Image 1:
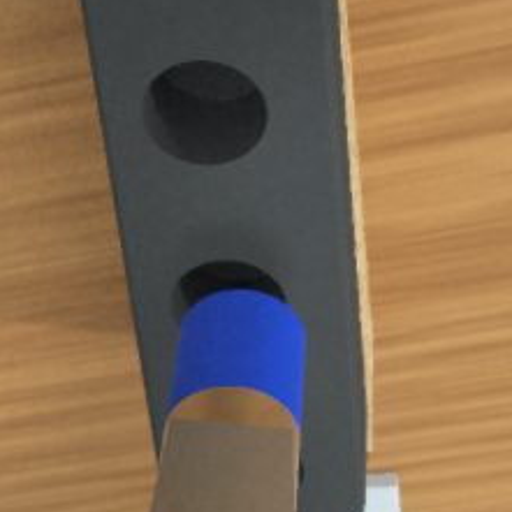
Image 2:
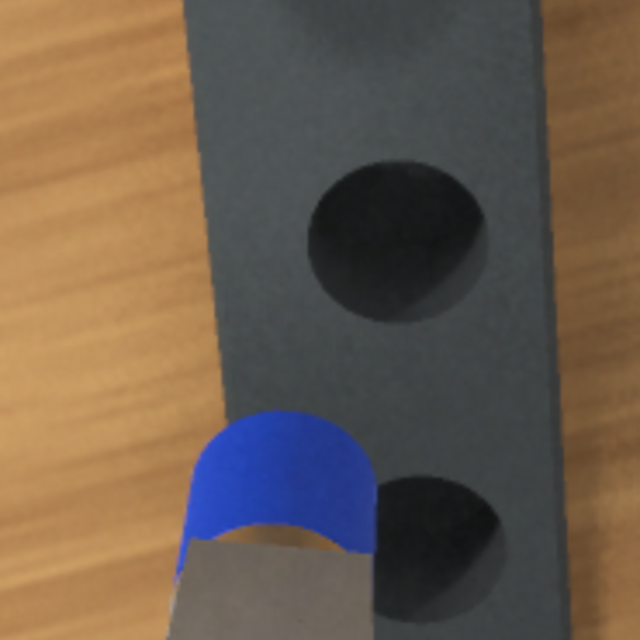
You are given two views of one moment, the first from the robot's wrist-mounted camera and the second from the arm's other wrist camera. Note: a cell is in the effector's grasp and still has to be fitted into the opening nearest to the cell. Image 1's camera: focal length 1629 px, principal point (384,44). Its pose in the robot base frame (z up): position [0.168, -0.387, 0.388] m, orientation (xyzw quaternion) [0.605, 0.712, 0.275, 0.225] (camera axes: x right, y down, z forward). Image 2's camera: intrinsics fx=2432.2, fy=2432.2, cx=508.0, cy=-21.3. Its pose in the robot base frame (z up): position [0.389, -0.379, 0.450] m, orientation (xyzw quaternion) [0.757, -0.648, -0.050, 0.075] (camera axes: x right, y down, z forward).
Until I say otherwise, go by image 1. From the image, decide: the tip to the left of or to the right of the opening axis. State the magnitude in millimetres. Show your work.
Tip at (242,336), opening at (204,113)
Gap along the axis ≈ 43.8 mm
Pushed straight in, it lands at (265,119)
Its miss has a component of 61.3 px to the right
Scale that way ≈ 7.36 px/mm
Offset = 61.3 / 7.36 = 8.3 mm
Final answer: right, 8.3 mm
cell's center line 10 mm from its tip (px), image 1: (236,398)
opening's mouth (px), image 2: (398,243)
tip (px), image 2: (284,488)
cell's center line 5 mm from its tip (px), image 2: (280,525)
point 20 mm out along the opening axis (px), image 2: (395,347)
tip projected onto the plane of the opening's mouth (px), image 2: (310,234)
